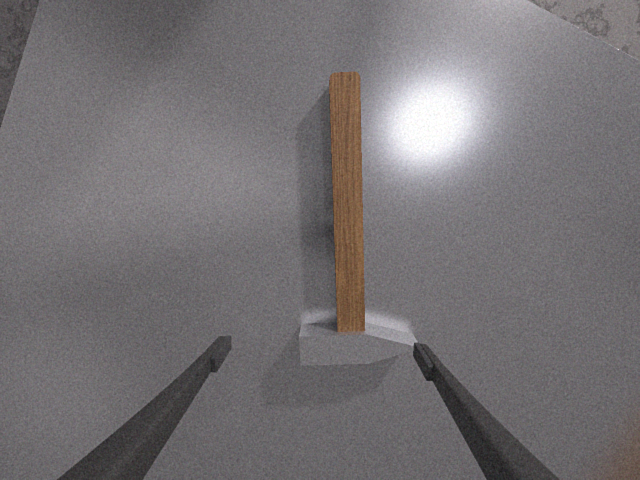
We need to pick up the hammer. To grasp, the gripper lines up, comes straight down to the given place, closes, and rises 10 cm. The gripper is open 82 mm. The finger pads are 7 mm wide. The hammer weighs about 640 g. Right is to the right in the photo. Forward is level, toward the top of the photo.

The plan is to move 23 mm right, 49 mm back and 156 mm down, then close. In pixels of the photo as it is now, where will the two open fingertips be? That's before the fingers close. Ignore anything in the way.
(306, 313) and (389, 316)

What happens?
It's held firmly, and lifts cleanly.

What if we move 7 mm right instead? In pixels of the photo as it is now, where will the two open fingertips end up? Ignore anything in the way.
(247, 342) and (429, 349)

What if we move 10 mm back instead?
(232, 361) and (411, 368)
